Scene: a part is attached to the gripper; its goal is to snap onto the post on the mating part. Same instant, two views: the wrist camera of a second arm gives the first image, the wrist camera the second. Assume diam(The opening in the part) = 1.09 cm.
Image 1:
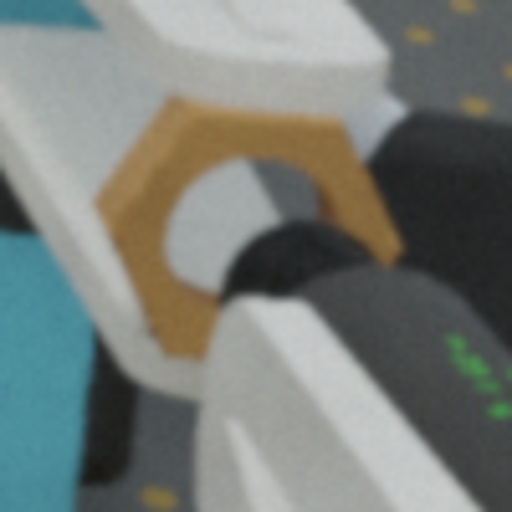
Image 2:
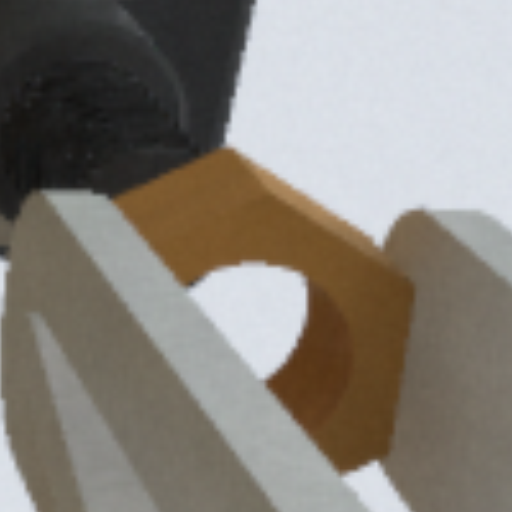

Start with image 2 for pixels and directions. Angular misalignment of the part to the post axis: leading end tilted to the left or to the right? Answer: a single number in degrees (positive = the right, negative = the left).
3

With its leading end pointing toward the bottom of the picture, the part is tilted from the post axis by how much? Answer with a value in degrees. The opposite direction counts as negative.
3

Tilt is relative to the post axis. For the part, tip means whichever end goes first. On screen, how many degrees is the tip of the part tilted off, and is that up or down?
3°, down
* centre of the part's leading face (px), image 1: (254, 242)
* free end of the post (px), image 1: (298, 294)
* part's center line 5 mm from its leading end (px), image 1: (241, 223)
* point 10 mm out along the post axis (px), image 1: (263, 245)
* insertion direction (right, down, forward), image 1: [-0.01, 0.31, -0.95]
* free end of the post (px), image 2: (149, 228)
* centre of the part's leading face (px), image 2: (204, 308)
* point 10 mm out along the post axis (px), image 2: (201, 295)
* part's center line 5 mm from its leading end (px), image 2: (228, 340)
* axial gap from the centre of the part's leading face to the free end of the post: 11 mm
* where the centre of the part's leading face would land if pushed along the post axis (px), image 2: (148, 234)
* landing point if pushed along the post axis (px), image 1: (292, 294)
